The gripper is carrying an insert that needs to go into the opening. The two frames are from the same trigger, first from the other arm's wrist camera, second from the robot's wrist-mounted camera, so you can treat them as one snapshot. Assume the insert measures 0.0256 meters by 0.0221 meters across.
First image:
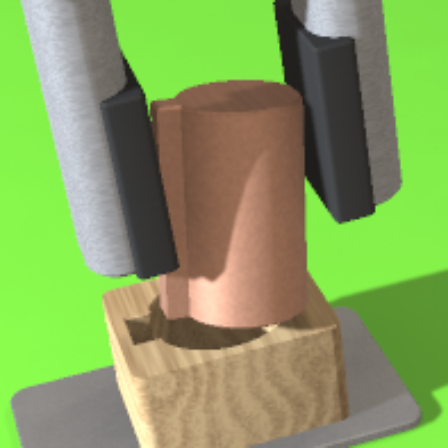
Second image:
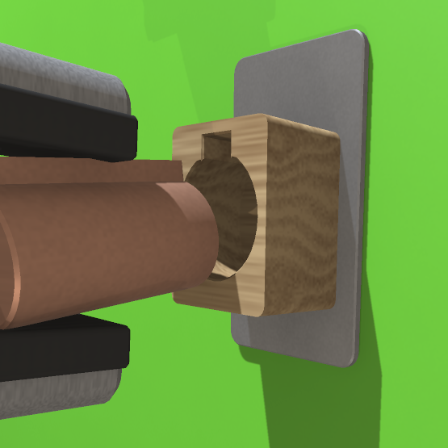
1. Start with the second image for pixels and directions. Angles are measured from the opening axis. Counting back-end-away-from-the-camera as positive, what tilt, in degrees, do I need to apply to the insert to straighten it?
8 degrees
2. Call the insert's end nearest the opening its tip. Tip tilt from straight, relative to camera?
8° away from the camera.
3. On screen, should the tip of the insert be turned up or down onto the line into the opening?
down
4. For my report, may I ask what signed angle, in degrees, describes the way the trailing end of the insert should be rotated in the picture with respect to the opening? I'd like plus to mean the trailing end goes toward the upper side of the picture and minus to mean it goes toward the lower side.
+7°
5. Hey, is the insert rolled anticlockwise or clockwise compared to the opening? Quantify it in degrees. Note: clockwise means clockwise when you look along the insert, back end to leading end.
0°
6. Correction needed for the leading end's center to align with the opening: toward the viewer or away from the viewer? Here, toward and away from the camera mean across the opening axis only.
Toward
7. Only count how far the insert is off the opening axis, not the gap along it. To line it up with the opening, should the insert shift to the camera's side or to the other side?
the camera's side
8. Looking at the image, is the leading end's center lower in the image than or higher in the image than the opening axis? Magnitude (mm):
4.0 mm lower
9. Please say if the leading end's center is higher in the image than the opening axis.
No
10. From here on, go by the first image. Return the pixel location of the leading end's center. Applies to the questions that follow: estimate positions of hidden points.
(245, 304)
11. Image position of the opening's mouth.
(217, 308)
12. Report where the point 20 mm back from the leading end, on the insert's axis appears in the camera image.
(241, 196)
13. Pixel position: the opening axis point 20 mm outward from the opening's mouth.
(203, 211)
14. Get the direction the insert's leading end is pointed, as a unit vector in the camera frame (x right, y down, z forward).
[0.03, 0.96, 0.29]
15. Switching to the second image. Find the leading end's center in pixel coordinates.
(180, 234)
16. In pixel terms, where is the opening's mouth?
(215, 216)
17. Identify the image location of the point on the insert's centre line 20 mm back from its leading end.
(88, 245)
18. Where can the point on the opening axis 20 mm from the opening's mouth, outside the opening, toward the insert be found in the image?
(116, 209)
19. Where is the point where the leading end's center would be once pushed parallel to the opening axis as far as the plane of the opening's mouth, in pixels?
(195, 235)
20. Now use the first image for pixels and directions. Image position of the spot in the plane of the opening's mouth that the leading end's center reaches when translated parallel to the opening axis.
(247, 321)
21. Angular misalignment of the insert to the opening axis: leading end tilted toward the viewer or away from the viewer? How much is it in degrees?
9° toward
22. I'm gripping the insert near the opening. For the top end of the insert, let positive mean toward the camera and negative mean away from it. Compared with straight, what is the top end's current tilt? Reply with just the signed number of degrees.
-9
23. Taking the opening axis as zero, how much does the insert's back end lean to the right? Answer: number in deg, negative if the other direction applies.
5
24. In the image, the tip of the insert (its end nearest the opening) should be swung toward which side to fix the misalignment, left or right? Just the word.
right
